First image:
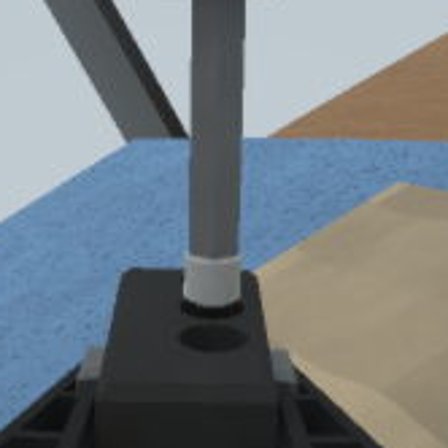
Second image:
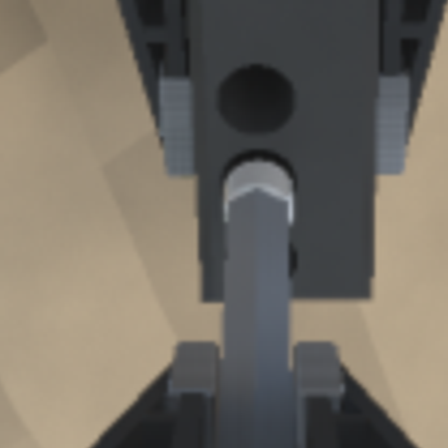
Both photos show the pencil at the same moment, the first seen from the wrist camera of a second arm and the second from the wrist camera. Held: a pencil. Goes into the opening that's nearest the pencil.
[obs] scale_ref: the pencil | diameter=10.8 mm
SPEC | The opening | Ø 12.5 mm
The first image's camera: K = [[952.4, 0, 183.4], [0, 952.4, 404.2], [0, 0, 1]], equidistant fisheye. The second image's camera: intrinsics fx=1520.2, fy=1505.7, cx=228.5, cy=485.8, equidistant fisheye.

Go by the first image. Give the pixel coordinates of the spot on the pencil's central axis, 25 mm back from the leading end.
[214, 173]
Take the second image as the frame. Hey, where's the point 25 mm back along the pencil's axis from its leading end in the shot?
[257, 266]
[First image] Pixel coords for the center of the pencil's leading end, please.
[211, 299]
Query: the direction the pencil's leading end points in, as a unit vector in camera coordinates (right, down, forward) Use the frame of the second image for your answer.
[0.02, -0.64, 0.77]
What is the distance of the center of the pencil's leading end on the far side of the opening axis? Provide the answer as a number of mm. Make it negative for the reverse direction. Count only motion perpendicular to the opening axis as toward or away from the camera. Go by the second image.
0.0
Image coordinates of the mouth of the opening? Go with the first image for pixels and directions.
[211, 307]
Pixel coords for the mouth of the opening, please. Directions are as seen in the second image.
[258, 182]
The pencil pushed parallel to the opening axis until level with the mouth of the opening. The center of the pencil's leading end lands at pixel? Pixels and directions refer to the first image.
[211, 307]
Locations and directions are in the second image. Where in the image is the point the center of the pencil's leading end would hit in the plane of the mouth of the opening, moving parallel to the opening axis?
[258, 182]
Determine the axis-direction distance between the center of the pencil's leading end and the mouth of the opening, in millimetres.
1.6
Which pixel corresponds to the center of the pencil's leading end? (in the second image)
[258, 187]
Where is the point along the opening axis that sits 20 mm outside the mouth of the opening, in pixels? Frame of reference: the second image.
[257, 244]
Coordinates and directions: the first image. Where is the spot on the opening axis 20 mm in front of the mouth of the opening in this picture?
[214, 207]
